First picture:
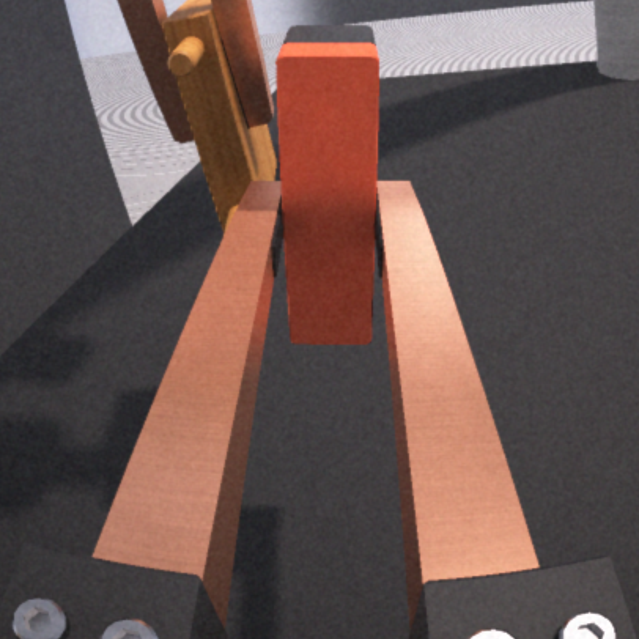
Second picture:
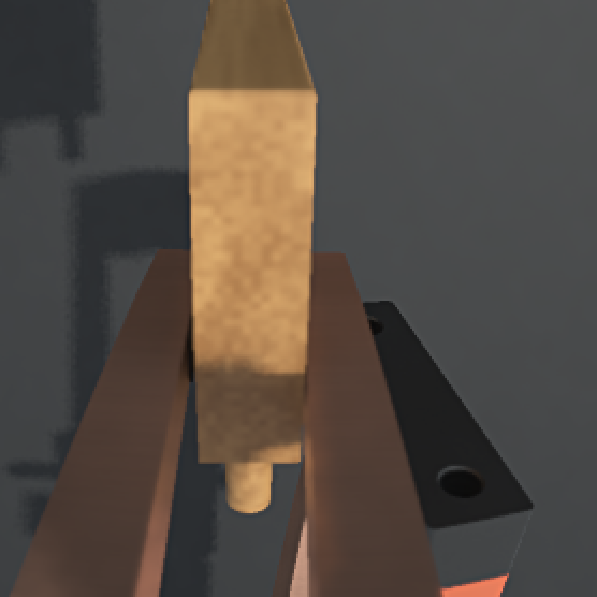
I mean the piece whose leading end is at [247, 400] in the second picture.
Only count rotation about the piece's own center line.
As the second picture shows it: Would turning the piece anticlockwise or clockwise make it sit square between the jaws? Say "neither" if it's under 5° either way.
neither
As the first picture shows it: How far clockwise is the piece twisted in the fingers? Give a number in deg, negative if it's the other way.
2
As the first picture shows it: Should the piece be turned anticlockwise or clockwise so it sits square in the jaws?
Anticlockwise
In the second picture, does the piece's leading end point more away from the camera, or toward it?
Away
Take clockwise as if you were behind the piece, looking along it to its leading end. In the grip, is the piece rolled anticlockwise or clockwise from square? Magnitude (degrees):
Anticlockwise, 2°
